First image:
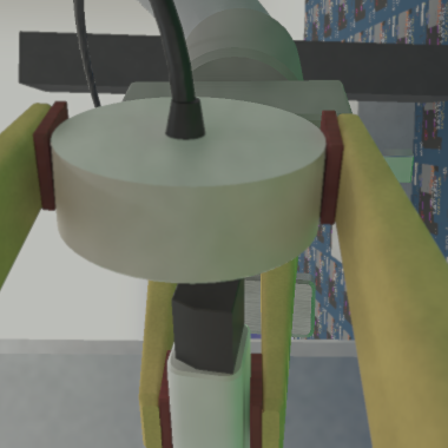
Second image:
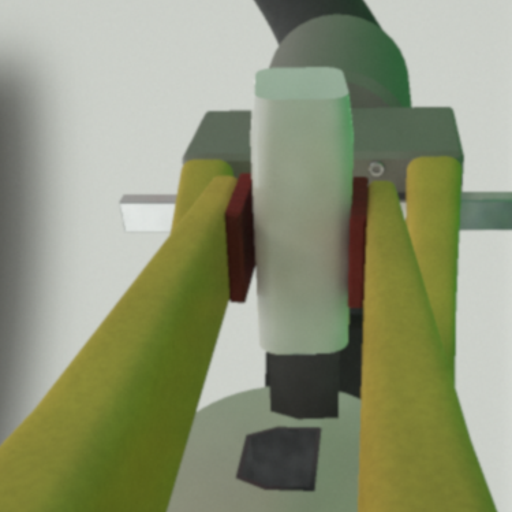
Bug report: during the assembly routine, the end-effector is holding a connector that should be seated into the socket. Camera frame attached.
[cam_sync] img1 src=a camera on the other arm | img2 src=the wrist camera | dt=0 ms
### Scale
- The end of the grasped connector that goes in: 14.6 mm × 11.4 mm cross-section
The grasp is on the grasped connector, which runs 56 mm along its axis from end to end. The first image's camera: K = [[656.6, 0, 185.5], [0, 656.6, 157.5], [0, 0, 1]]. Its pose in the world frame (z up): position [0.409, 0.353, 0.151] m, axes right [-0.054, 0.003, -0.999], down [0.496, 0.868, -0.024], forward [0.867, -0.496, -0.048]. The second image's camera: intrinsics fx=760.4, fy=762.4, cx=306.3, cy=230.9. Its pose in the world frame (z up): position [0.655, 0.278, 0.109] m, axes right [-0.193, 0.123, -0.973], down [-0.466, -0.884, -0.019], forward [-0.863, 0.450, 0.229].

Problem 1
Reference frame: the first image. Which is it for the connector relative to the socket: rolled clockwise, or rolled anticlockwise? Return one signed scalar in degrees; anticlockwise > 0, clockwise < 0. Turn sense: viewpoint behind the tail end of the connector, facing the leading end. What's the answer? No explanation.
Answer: 7

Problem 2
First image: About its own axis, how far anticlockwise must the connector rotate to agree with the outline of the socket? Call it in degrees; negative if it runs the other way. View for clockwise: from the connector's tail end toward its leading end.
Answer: -7

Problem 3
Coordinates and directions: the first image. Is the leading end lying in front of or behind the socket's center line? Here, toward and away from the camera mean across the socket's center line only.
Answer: in front

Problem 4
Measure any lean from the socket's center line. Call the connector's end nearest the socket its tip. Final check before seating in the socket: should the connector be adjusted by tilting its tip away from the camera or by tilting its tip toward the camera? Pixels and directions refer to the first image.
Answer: It should be adjusted by tilting its tip 5° away from the camera.

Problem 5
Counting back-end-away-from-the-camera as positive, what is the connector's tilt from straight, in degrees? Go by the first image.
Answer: 5 degrees

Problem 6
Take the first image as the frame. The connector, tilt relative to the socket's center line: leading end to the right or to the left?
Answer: left

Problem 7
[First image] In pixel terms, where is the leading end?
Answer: (207, 284)

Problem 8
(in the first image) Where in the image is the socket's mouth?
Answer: (184, 216)

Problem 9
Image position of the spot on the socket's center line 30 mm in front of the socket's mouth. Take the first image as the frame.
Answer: (183, 353)

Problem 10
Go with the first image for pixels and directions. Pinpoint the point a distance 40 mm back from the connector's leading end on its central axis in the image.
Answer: (213, 439)

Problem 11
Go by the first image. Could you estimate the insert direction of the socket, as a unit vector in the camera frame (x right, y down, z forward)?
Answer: [0.01, -0.93, -0.36]

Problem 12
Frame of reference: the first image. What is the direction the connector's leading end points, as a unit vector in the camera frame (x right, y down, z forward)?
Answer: [-0.04, -0.90, -0.43]

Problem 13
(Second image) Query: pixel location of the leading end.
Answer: (302, 391)

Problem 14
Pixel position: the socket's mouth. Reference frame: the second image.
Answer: (279, 456)

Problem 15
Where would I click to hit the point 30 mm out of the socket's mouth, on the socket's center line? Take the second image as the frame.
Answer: (269, 311)

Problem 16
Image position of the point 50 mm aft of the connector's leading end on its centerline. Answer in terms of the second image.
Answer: (300, 123)

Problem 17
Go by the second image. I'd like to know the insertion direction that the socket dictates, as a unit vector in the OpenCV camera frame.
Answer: [0.04, 0.92, 0.39]

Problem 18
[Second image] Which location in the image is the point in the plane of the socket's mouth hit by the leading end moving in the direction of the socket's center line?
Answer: (305, 449)

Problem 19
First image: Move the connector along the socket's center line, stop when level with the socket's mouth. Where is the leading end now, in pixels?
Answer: (209, 223)
